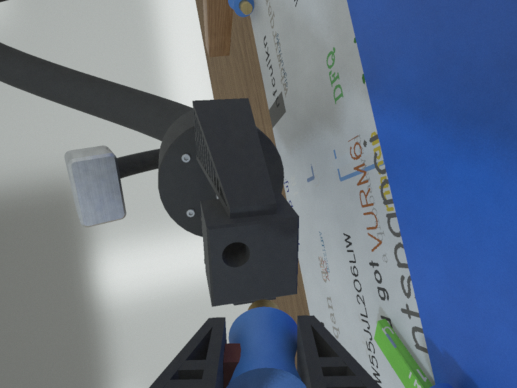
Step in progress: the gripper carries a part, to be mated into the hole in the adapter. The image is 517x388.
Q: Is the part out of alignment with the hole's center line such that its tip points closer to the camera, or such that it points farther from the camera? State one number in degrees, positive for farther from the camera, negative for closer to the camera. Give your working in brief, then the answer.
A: Tip at [263, 313]
20 mm back along its center line: [264, 358]
If it were straight, that would be at [281, 361]
The difference has a component of 7.4 px closer to the camera
At about 2.87 px/mm, that's 7.4 / 2.87 = 2.6 mm
Its tail end leans asin(2.6 / 20) = 7° that way, so its tip points farther from the camera
Final answer: 7
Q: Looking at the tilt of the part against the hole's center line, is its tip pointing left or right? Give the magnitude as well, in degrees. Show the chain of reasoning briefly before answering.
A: Tip at [263, 313]
20 mm back along its center line: [264, 358]
If it were straight, that would be at [281, 361]
The difference has a component of 14.4 px left
At about 3.88 px/mm, that's 14.4 / 3.88 = 3.7 mm
Its tail end leans asin(3.7 / 20) = 11° that way, so its tip points right
Final answer: 11 degrees right
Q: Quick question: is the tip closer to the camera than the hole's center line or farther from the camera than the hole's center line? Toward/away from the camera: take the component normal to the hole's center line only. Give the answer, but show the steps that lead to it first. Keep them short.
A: Tip at [263, 313], hole at [236, 254]
Gap along the axis ≈ 28.5 mm
Pushed straight in, it lands at [245, 264]
Its miss has a component of 12.8 px farther from the camera
Scale that way ≈ 2.3 px/mm
Offset = 12.8 / 2.3 = 5.6 mm
Final answer: Farther
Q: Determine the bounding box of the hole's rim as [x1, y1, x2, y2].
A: [222, 242, 250, 267]
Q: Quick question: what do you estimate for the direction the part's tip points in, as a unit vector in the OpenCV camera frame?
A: [-0.01, -0.29, 0.96]
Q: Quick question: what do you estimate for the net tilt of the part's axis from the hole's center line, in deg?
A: 13
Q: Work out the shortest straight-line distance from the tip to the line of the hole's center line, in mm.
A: 5.9
